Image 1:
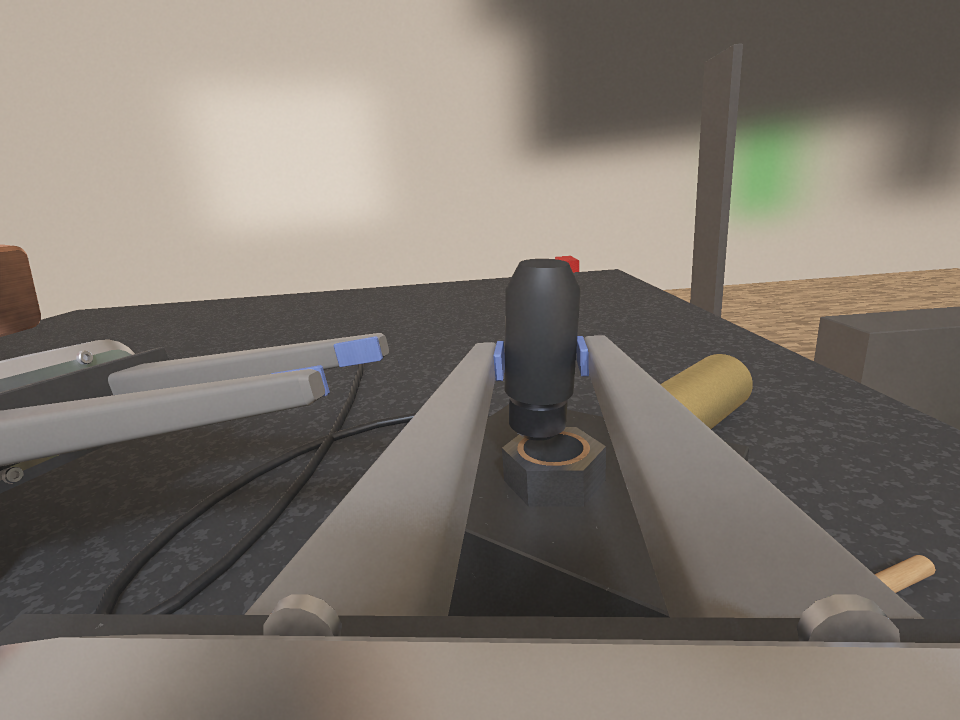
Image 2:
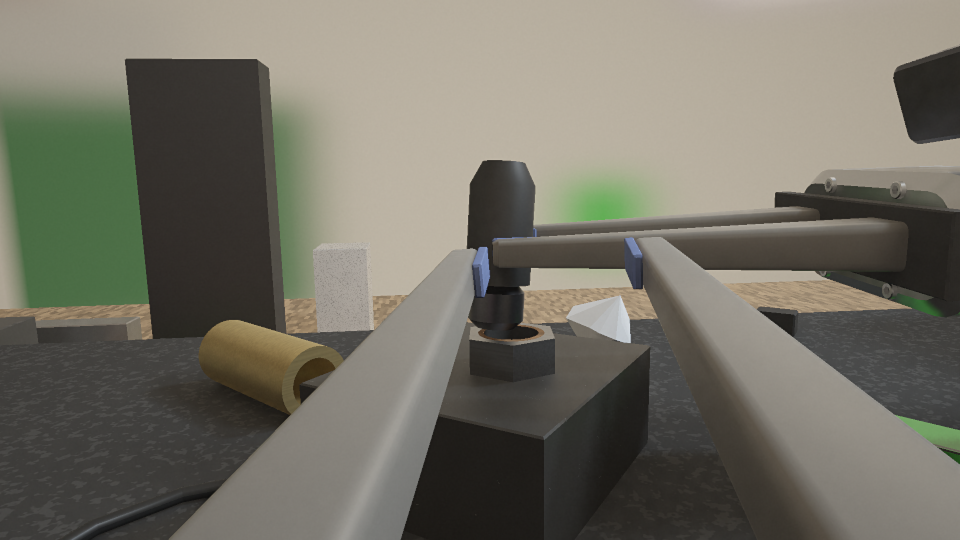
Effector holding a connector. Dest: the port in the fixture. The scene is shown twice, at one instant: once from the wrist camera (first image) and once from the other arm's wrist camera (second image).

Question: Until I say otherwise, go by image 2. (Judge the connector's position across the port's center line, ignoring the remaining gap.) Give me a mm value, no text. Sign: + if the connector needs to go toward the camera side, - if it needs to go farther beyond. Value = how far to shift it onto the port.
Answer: -4.8
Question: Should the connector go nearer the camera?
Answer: No
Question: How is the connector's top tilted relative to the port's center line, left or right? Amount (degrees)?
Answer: 3.6° right
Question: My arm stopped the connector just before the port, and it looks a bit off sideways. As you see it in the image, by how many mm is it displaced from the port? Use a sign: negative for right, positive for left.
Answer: +5.1 mm
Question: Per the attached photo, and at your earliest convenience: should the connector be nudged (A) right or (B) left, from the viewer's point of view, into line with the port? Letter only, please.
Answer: A
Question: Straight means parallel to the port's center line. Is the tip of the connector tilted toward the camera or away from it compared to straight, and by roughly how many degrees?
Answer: Toward the camera, 4.2°
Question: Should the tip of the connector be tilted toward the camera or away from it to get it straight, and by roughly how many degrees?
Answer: Away from the camera, 4.2°
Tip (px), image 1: (537, 430)
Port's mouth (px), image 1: (553, 447)
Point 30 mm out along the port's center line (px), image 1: (550, 351)
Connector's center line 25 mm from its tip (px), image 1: (540, 354)
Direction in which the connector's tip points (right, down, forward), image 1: [0.01, 0.93, 0.38]
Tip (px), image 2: (495, 326)
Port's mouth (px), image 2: (511, 332)
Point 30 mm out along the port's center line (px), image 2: (510, 240)
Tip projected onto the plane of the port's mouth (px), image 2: (495, 336)
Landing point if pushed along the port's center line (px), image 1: (537, 439)
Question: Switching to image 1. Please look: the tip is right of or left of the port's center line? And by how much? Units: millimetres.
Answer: 4.7 mm left
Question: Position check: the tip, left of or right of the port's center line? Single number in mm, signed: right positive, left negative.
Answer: -4.7
